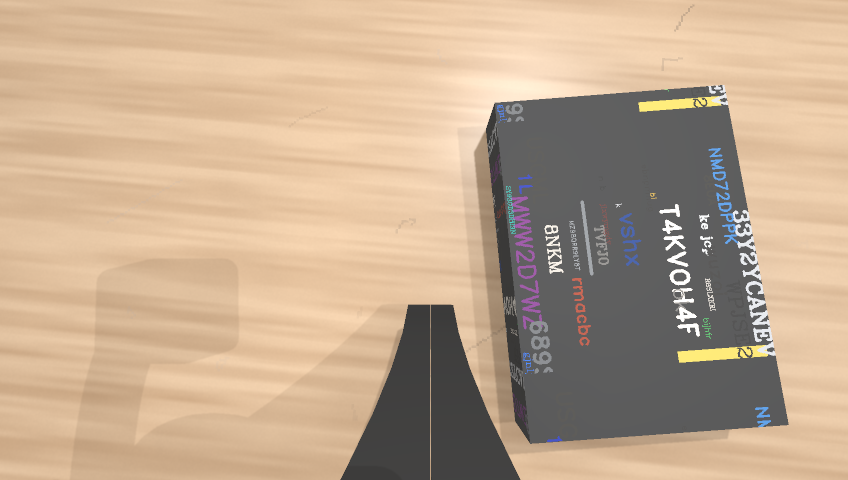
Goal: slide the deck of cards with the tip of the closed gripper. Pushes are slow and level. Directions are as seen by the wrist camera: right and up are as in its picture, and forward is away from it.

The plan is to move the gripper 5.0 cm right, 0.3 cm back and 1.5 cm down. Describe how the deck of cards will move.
It slides, and turns counterclockwise by about 30° (seen from above).
